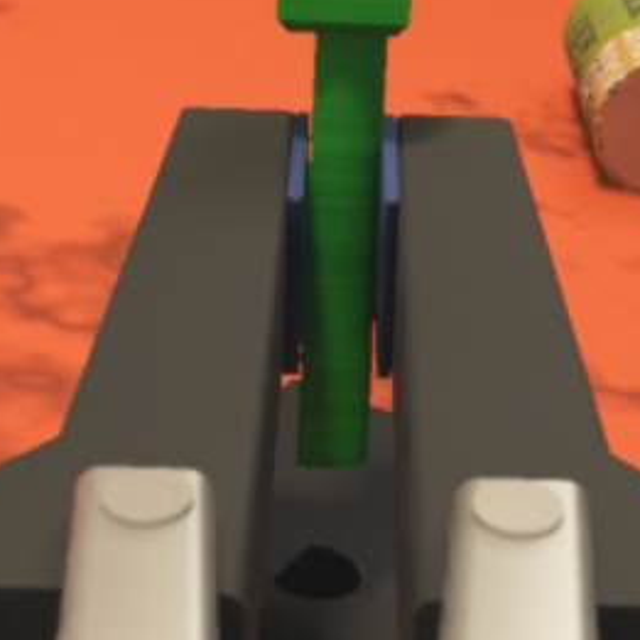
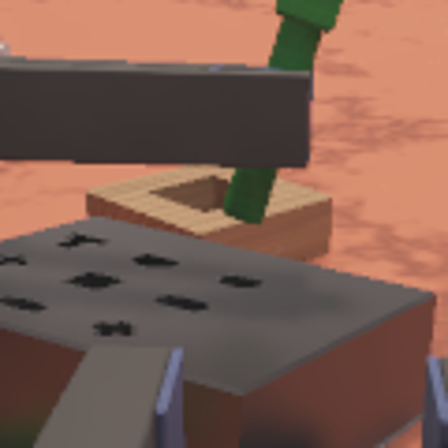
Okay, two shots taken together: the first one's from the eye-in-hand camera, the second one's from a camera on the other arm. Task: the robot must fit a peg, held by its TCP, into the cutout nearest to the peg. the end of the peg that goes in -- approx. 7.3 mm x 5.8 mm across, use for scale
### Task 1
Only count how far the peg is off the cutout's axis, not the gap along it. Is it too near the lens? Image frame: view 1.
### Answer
Yes

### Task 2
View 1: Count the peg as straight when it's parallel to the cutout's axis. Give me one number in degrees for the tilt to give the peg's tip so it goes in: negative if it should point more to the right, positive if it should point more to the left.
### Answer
+3.9°

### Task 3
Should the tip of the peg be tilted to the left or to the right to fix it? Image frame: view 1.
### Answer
The tip should be tilted to the left.

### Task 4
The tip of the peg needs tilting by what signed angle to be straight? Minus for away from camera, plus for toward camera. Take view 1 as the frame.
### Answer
-14.0°

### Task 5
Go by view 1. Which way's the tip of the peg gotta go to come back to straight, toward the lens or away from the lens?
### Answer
Away

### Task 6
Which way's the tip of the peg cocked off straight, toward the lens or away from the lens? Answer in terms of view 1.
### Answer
Toward
